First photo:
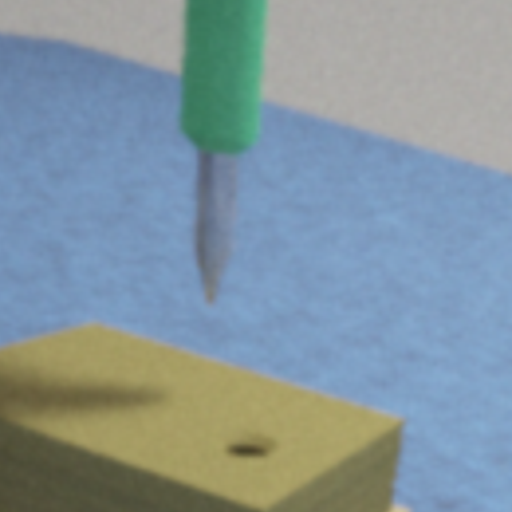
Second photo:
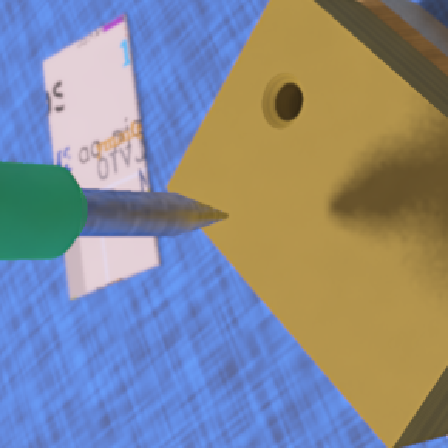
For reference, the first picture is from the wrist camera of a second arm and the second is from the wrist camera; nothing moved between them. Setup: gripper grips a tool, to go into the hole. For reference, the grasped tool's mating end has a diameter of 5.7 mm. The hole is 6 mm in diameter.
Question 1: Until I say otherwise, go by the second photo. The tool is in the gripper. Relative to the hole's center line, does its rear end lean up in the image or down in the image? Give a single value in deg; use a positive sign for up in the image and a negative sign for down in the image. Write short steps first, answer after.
Tip at x=226, y=216
20 mm back along its center line: x=88, y=212
If it were straight, that would be at x=88, y=209
The difference has a component of 2.7 px down in the image
At about 8.64 px/mm, that's 2.7 / 8.64 = 0.3 mm
Its rear end leans asin(0.3 / 20) = 1° that way, so its tip points up in the image
So: -1
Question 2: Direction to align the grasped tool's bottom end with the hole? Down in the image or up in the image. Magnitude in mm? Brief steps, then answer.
Tip at x=226, y=216, hole at x=282, y=100
Gap along the axis ≈ 14.2 mm
Pushed straight in, it lands at x=303, y=219
Its miss has a component of 115.5 px down in the image
Scale that way ≈ 6.69 px/mm
Offset = 115.5 / 6.69 = 17.3 mm
So: Up, 17.3 mm
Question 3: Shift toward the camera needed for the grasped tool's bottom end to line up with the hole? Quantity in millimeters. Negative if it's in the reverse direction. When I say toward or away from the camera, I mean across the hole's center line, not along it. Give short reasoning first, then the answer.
The second photo: tip at x=226, y=216, hole at x=282, y=100
The first photo: tip at x=209, y=305, hole at x=246, y=444
Let g be the gap along the axis, d the offset away from the second photo's camera, and s the offset downward in the second photo
s ≈ 17.3 mm
In the second photo it looks 4.4 mm out along the axis: 0.73 g + 0.68 d - 0.05 s = 4.4
In the first photo it looks -6.8 mm across the axis (right is positive): 1.0 d + 0.03 s = -6.8
Solving: g = 14.0 mm, d = -7.3 mm
So: -7.3
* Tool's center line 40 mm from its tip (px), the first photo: x=225, y=13
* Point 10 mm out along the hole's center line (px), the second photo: x=229, y=90
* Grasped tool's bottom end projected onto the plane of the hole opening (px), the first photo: x=204, y=394
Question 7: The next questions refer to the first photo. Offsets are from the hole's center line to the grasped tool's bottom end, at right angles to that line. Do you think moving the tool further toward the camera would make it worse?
No
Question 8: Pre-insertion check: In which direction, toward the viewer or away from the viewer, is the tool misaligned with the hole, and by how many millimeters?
Away from the viewer, 17.7 mm
